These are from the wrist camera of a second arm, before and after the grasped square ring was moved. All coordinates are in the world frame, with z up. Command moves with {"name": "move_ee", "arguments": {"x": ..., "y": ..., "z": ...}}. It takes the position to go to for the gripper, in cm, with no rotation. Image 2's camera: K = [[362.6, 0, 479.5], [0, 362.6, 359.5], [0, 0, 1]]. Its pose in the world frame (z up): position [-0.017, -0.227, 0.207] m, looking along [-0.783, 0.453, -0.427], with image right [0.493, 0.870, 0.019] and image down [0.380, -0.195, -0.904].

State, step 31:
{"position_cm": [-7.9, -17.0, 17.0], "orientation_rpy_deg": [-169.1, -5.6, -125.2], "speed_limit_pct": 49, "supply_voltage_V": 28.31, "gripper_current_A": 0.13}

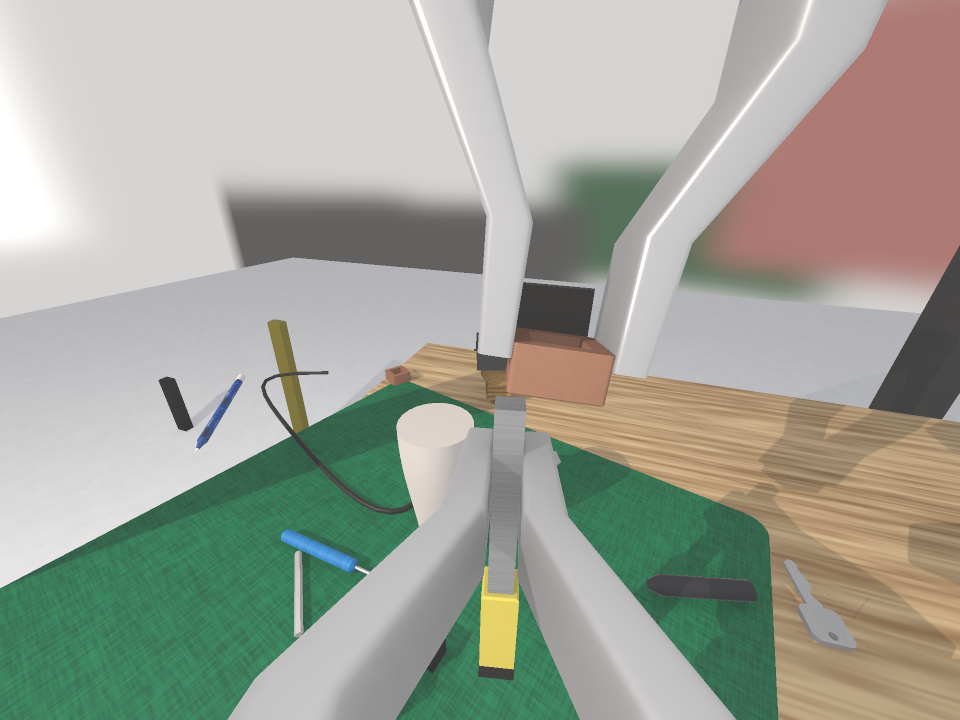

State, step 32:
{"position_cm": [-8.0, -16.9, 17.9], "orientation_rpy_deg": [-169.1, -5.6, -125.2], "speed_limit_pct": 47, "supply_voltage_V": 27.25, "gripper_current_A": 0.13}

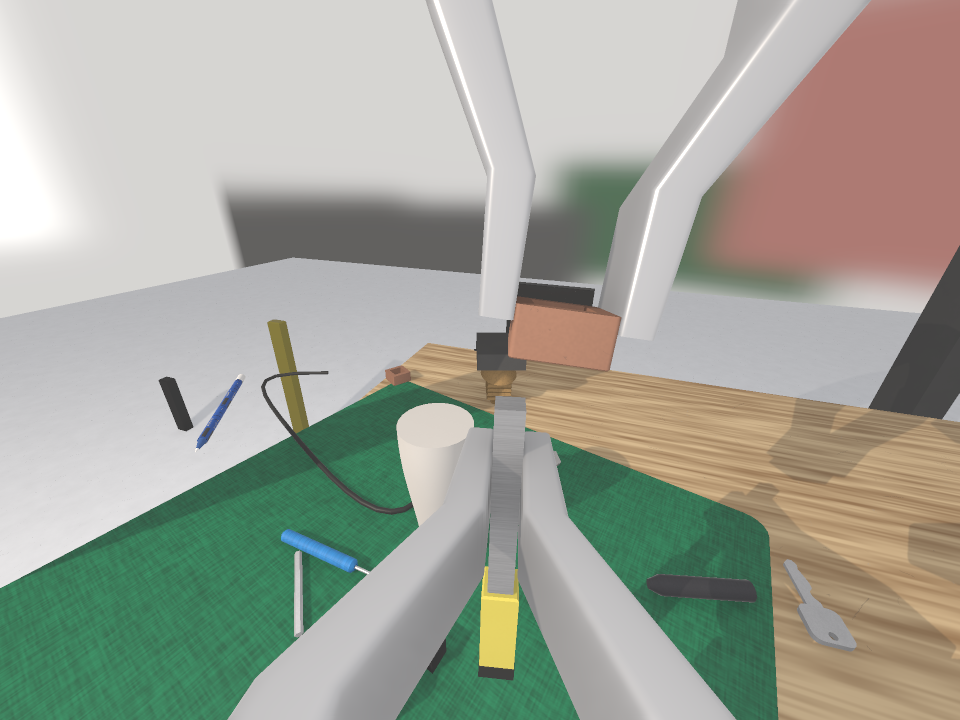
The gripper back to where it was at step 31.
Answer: {"name": "move_ee", "arguments": {"x": -7.9, "y": -17.0, "z": 17.0}}
